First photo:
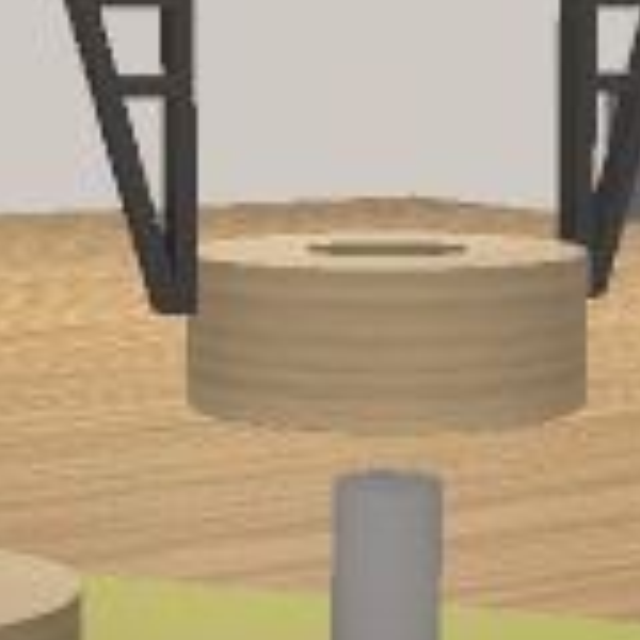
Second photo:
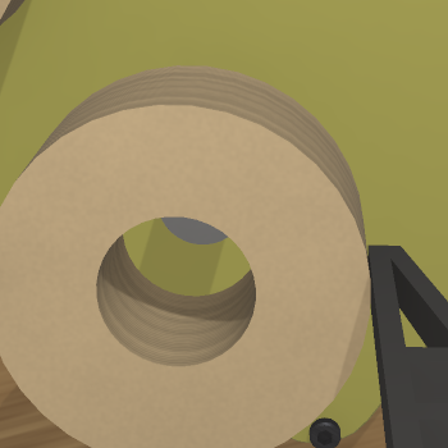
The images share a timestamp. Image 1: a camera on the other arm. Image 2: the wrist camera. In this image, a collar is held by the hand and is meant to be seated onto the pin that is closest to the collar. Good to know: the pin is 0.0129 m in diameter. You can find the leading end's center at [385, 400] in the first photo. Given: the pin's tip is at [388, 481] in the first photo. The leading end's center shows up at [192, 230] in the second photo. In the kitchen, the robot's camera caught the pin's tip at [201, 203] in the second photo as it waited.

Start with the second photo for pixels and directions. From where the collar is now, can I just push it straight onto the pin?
Yes. It's lined up and straight, so guide it straight on.
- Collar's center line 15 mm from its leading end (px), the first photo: [386, 273]
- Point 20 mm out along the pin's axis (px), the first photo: [390, 312]
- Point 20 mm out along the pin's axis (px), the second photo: [187, 267]
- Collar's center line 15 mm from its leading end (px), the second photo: [178, 281]
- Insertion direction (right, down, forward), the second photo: [0.03, -0.17, 0.98]
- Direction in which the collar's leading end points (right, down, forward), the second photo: [0.04, -0.16, 0.99]
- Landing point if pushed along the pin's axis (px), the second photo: [199, 202]
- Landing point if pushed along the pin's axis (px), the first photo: [384, 480]
